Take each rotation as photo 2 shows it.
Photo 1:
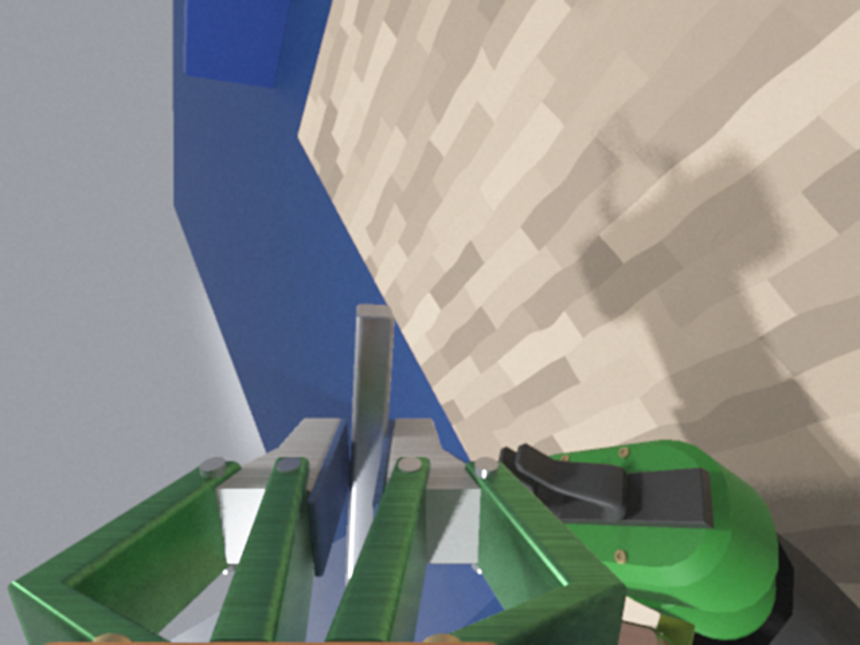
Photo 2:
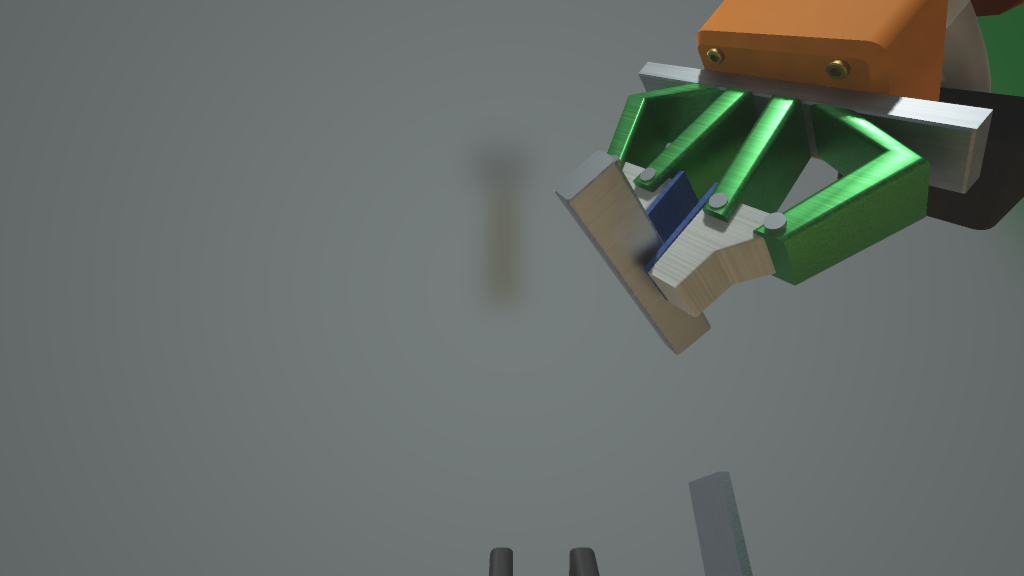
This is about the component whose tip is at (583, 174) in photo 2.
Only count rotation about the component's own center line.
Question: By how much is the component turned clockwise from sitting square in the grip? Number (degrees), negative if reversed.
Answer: 9
